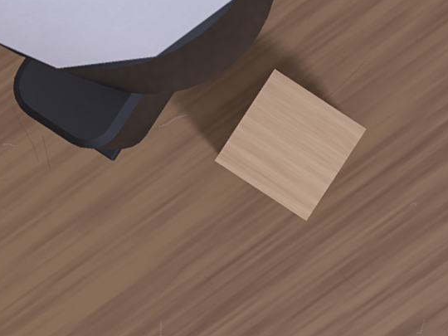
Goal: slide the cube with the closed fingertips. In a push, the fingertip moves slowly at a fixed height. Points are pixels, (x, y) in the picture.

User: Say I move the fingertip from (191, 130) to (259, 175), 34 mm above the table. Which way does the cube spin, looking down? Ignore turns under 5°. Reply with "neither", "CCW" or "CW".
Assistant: CCW
